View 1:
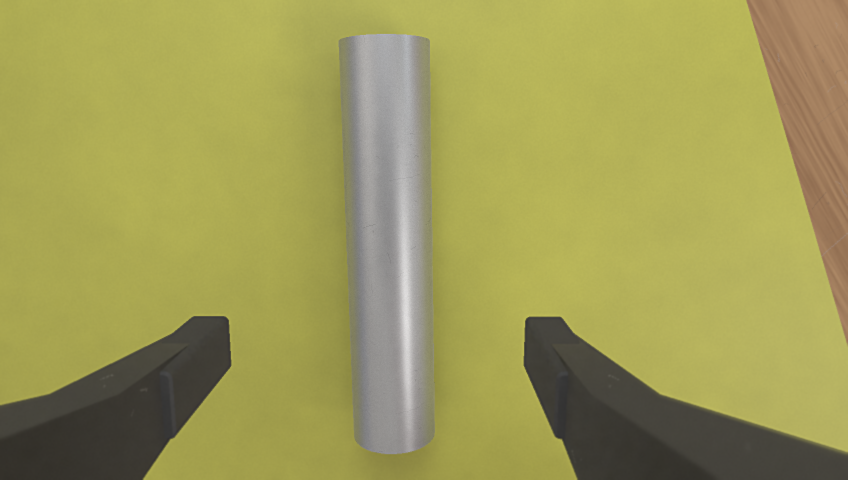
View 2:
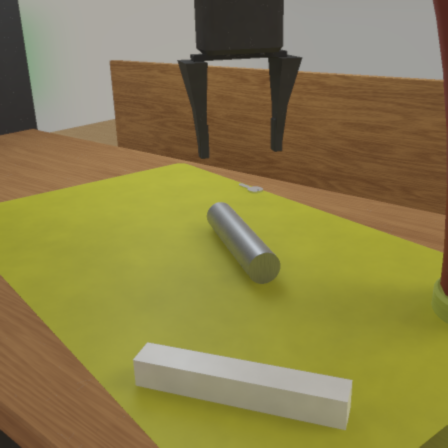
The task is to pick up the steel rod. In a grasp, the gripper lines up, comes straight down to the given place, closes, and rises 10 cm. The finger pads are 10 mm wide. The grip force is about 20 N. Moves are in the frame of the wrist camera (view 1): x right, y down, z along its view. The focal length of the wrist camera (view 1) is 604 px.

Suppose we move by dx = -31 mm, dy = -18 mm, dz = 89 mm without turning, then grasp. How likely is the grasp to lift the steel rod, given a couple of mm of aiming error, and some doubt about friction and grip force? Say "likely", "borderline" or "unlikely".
unlikely

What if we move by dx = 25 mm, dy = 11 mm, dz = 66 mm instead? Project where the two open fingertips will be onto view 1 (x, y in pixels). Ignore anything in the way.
[363, 340] and [563, 340]

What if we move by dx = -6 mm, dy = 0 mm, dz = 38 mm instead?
[249, 321] and [482, 321]

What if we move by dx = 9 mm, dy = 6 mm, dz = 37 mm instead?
[299, 340] and [532, 340]
